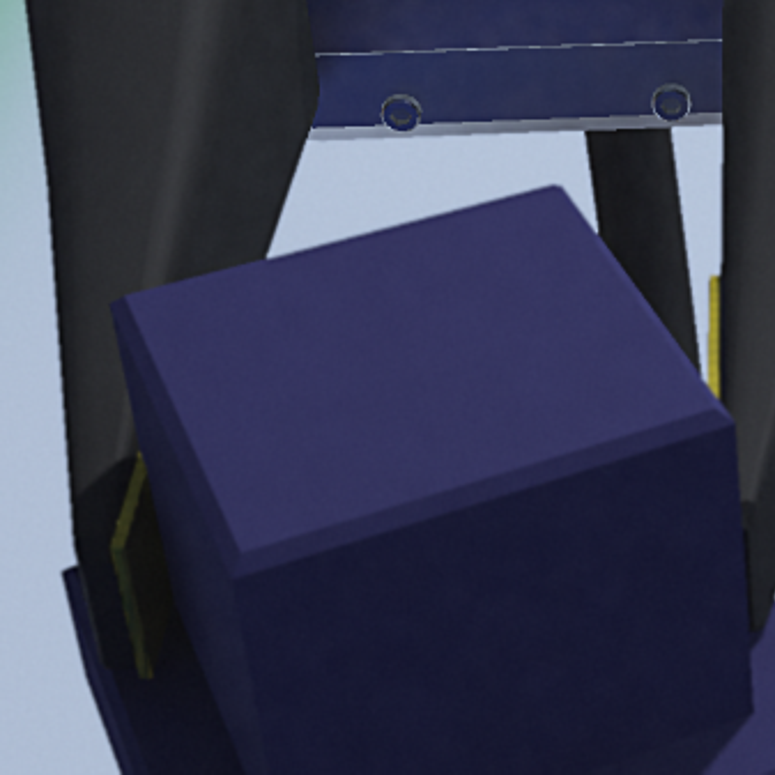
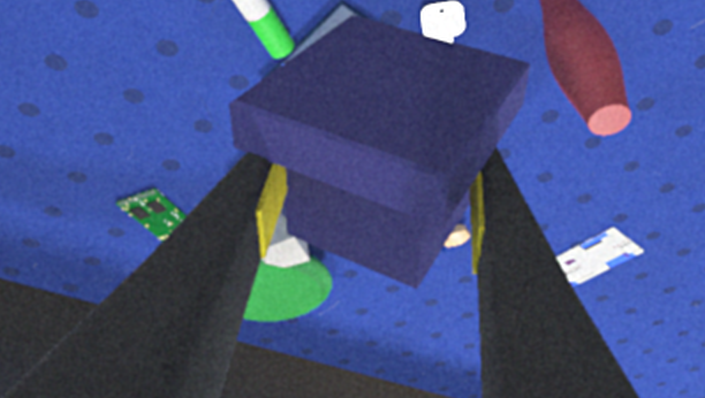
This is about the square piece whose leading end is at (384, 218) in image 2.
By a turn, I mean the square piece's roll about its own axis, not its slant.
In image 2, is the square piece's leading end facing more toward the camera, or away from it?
away

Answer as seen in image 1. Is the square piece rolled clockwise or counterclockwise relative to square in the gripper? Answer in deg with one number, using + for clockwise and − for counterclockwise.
-23

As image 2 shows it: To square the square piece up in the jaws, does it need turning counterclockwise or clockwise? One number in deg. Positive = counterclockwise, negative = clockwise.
23

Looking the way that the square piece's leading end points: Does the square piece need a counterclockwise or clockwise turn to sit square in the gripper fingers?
counterclockwise

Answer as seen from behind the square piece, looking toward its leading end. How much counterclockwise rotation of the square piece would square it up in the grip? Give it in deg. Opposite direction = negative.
23
